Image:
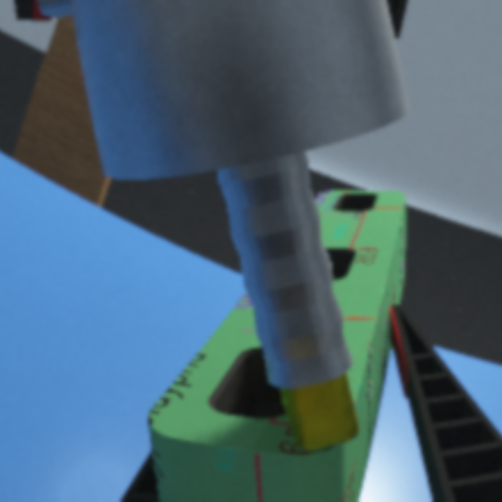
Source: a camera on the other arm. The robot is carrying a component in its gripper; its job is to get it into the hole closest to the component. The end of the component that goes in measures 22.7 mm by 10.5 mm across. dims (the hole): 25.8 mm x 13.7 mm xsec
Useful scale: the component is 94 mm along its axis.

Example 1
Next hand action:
Tilt the component's rear end 10 degrees right and 2 degrees toward the camera, pivoting on its tip. Turn it 19 degrees clockwise, as seen from its rear end. Shift the component 10.0 mm left and 15.3 mm away from the camera. Then guide it straight in.
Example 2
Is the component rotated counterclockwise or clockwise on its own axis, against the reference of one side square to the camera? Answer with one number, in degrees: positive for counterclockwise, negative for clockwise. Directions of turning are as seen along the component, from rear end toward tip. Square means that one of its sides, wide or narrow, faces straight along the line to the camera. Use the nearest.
1
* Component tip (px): (320, 413)
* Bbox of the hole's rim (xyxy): [206, 346, 312, 418]
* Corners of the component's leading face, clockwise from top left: (286, 391), (339, 379), (361, 438), (298, 453)
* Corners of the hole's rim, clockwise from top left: (248, 346), (312, 352), (282, 418), (206, 408)
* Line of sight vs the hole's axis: 59 degrees
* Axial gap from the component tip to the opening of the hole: 1.5 mm
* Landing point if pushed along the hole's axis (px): (321, 420)
